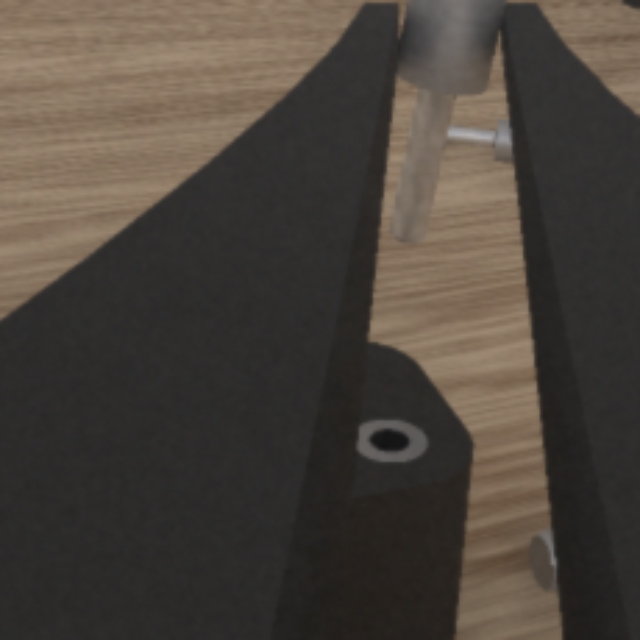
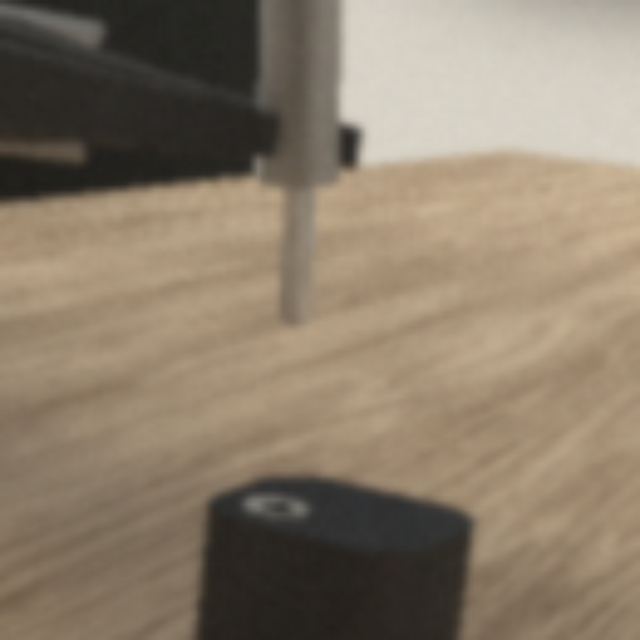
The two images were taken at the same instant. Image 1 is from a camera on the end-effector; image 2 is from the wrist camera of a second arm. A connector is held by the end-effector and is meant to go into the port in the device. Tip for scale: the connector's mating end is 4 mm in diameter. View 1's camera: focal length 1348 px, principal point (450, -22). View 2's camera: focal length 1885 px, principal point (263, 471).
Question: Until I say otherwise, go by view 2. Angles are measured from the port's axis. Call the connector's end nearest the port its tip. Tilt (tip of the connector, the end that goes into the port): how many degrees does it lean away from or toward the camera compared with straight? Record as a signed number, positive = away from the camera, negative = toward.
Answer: 5°

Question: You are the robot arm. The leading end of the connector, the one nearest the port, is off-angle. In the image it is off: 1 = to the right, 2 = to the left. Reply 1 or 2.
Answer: 1

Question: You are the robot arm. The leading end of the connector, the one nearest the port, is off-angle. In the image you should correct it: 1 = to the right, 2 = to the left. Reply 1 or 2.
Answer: 2
